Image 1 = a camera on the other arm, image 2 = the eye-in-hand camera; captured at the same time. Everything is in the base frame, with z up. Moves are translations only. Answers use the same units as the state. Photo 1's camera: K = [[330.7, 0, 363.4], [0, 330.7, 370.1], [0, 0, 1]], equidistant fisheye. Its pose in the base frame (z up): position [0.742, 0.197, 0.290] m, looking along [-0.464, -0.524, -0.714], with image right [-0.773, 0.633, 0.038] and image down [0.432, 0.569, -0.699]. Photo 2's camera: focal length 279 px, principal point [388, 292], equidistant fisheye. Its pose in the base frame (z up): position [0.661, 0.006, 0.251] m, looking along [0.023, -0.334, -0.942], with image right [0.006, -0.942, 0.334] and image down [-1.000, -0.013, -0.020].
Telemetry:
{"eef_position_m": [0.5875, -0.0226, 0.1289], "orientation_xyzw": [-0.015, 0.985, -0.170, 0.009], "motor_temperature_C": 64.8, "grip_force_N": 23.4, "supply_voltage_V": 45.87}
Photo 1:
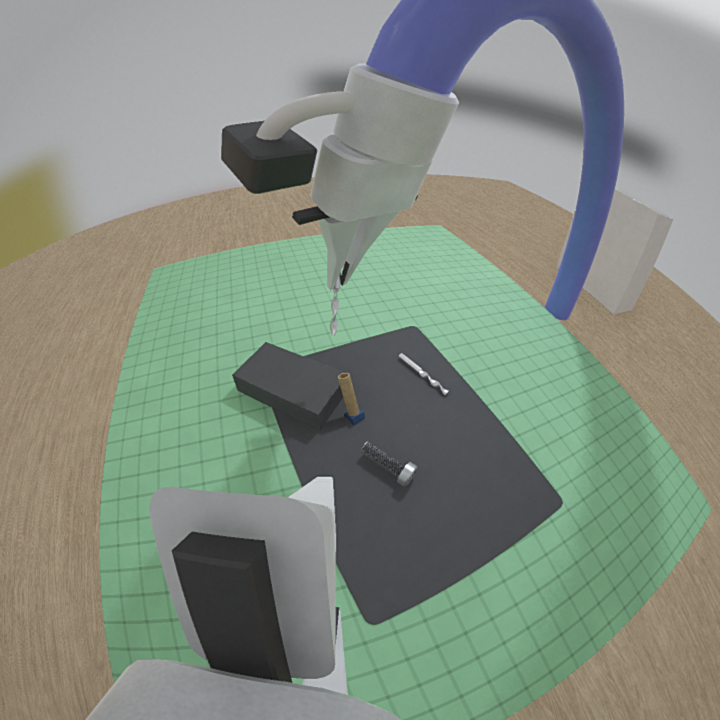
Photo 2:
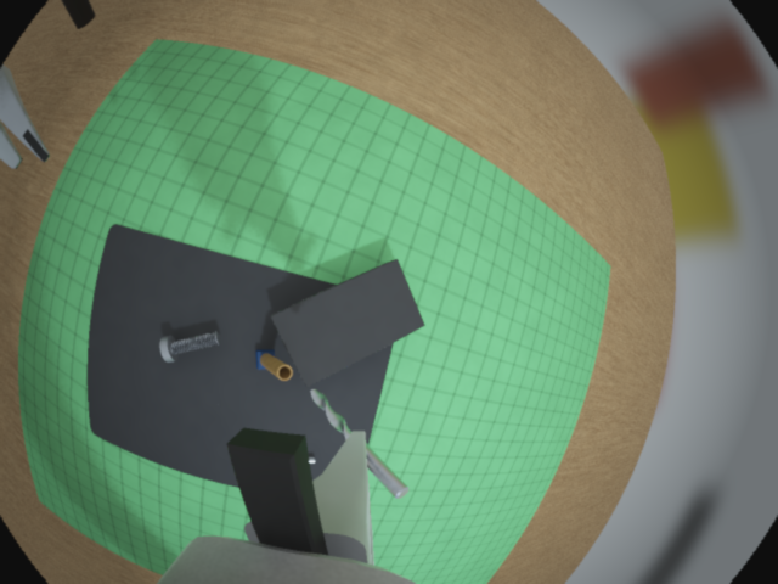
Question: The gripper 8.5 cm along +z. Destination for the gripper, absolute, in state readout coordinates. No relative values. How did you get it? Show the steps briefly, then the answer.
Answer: Now at [0.5875, -0.0226, 0.1289]
Move by [0.0000, 0.0000, 0.0850]
x: 0.5875 + 0.0000 = 0.5875
y: -0.0226 + 0.0000 = -0.0226
z: 0.1289 + 0.0850 = 0.2139
Answer: [0.5875, -0.0226, 0.2139]
